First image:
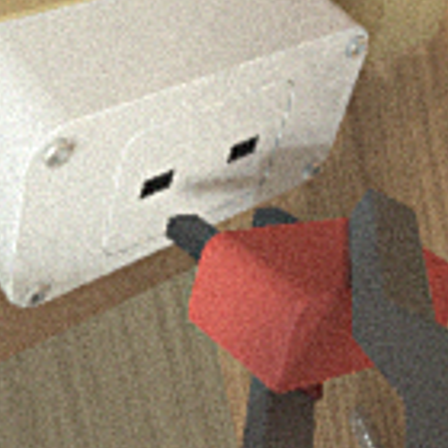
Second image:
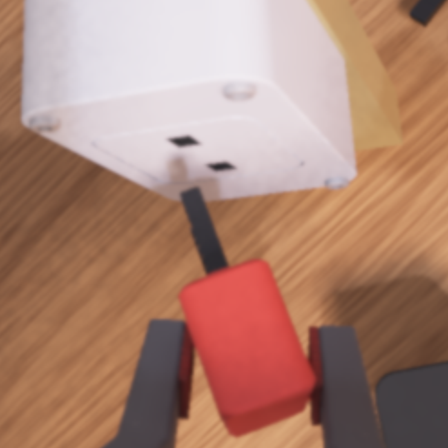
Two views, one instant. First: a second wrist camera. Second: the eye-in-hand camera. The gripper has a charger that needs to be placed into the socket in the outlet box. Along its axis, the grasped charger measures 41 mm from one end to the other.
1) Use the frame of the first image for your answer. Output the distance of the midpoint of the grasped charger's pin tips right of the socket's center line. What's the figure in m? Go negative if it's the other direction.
-0.004
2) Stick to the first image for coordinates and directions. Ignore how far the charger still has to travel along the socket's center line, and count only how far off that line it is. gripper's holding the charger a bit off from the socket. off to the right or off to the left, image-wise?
to the left
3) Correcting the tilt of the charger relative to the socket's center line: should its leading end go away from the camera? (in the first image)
No
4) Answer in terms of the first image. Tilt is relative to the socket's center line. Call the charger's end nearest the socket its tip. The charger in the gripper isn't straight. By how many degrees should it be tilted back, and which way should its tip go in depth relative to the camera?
15°, tip toward the camera
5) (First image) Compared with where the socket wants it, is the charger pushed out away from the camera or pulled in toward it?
Pulled in
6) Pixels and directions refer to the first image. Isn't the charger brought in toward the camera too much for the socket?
Yes
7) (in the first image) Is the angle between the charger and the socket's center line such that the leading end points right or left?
Left
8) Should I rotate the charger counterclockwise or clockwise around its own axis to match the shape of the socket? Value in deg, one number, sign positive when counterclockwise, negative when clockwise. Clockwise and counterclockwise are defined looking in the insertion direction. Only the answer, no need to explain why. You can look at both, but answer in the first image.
+18
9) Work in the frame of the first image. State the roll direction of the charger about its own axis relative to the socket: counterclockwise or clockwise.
Clockwise
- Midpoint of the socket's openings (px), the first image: (201, 166)
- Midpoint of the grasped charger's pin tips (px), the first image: (222, 219)
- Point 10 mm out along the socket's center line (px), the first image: (231, 199)
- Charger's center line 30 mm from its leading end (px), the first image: (330, 294)
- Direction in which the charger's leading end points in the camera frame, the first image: [-0.65, -0.27, 0.71]
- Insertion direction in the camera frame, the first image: [-0.62, -0.55, 0.56]
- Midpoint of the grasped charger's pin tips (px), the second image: (194, 211)
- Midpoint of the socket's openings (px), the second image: (203, 154)
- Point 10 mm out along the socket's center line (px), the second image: (205, 201)
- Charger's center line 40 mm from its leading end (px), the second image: (268, 409)
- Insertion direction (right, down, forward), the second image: [-0.04, -0.94, 0.35]
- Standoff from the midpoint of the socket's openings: 0.013 m
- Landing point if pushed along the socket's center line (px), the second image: (192, 150)
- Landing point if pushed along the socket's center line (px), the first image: (185, 176)
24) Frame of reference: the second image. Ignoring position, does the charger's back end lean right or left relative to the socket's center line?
Right
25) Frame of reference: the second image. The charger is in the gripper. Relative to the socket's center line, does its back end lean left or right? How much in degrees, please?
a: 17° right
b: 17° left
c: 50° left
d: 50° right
a
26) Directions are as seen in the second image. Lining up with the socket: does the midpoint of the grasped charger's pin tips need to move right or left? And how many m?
Right, 0.002 m
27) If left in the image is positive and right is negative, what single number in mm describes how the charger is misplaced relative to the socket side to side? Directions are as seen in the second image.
+2 mm
